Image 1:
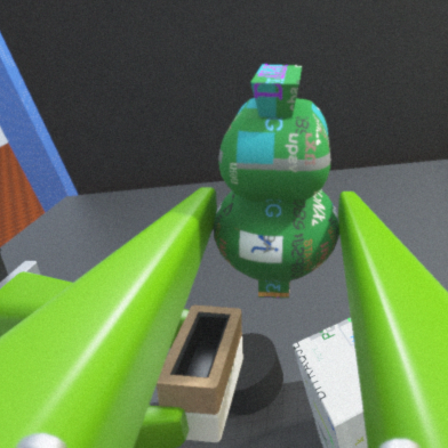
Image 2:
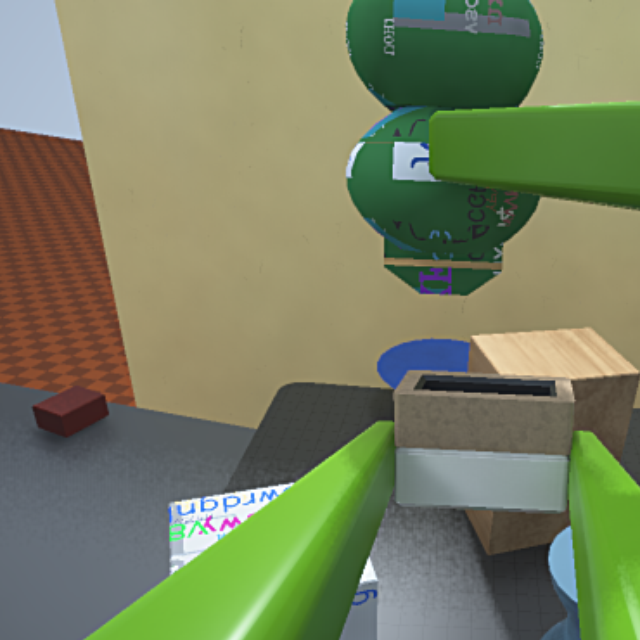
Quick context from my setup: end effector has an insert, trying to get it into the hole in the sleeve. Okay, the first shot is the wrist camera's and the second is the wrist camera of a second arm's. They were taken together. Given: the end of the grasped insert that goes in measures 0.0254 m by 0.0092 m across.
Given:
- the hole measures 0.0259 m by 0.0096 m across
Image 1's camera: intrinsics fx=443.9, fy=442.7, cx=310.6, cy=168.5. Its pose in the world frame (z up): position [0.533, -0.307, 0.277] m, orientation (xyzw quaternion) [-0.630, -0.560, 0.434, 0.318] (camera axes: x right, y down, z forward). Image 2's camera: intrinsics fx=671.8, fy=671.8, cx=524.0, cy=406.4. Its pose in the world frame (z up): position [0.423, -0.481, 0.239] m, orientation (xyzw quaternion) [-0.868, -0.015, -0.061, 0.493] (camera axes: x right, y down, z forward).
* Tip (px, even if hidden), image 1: (276, 287)
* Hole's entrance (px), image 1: (202, 341)
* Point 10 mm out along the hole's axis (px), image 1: (201, 317)
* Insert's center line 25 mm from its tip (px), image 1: (277, 221)
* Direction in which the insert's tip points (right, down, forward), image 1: [-0.04, 0.93, 0.38]
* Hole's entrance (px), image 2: (487, 385)
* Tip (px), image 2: (444, 293)
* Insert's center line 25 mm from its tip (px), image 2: (445, 176)
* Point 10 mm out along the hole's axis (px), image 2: (488, 336)
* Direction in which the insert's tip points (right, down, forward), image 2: [-0.05, 0.95, 0.30]
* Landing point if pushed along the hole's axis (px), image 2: (443, 356)
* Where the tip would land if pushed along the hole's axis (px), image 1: (276, 322)
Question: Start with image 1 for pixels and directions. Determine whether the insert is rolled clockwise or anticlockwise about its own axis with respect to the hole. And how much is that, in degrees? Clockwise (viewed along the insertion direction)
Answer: Anticlockwise, 4°
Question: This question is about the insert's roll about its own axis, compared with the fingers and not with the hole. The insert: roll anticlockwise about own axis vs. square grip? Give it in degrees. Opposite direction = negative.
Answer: -1
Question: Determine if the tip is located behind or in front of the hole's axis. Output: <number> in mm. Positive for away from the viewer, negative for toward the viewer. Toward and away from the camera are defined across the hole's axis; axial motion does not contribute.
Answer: +6
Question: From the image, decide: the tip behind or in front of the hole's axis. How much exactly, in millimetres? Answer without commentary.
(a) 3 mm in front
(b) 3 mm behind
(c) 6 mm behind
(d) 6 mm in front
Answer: c
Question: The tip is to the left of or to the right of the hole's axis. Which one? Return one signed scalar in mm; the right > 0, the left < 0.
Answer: +24
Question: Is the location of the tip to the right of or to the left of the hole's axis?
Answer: Right
